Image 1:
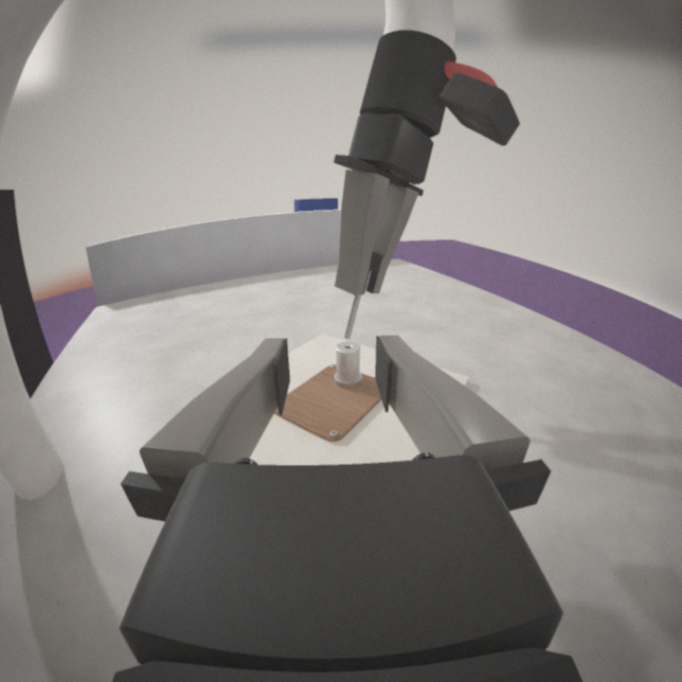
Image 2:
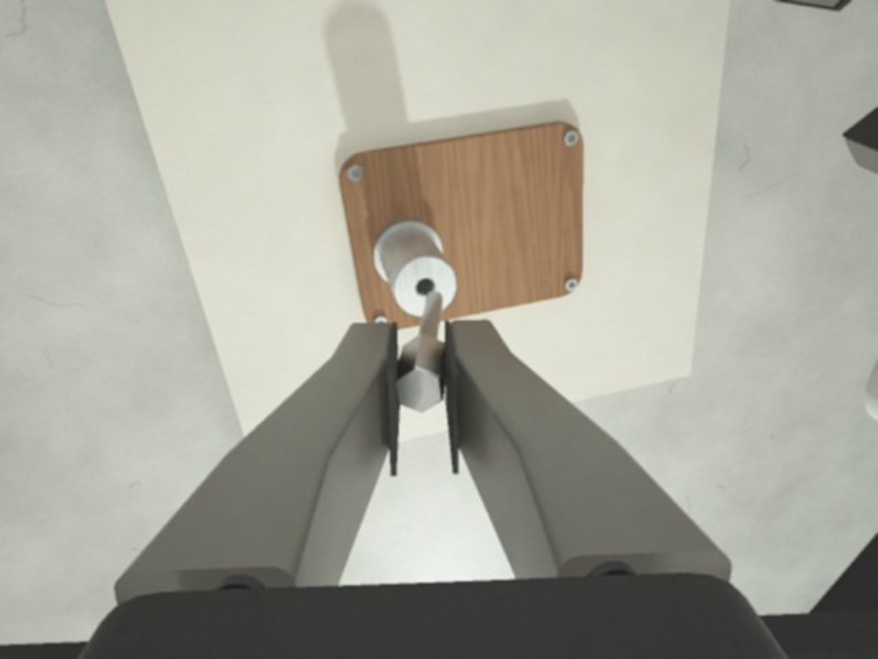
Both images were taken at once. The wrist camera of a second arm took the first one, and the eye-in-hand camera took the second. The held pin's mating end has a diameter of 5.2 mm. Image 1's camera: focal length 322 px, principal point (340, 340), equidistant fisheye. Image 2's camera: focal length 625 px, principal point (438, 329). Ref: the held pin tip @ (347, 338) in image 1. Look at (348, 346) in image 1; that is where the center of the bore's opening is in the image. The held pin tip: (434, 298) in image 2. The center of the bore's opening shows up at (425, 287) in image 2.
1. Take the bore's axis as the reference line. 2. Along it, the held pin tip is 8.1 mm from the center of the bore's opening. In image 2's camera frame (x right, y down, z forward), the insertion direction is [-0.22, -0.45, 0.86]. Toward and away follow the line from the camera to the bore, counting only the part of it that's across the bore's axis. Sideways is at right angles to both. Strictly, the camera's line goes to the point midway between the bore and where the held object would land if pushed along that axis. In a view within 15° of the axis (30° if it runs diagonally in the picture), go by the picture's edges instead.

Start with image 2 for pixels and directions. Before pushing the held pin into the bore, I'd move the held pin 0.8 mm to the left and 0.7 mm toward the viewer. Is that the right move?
Not yet. Tilt the held pin's tail end 12.2° to the right and 11.4° away from the viewer, pivoting on its leading end. Then make that move, and push it straight in.
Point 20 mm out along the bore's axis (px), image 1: (348, 324)
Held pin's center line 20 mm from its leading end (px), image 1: (353, 314)
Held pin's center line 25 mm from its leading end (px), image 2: (428, 331)
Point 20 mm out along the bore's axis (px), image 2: (440, 315)
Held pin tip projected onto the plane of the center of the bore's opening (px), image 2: (428, 287)
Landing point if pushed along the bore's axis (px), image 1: (347, 347)
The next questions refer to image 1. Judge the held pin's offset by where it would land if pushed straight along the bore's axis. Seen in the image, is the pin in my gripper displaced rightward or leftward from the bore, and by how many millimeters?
Leftward, 0.8 mm
